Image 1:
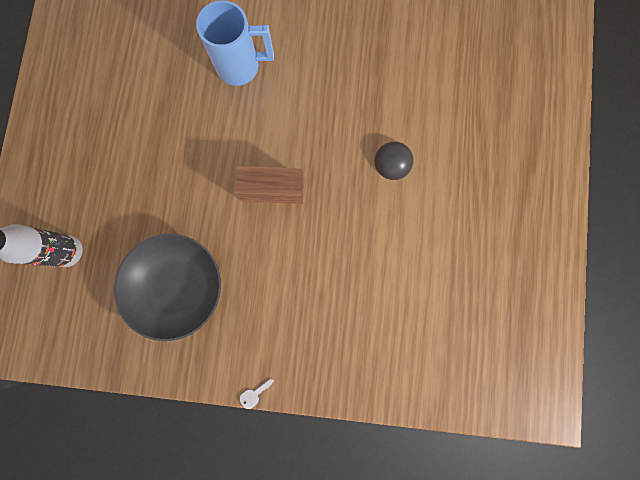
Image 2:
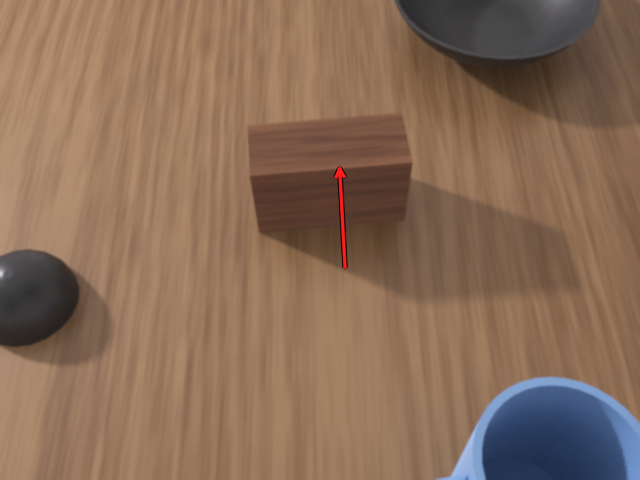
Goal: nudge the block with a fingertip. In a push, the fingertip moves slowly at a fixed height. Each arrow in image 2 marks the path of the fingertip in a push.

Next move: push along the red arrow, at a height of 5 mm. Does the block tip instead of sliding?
No.
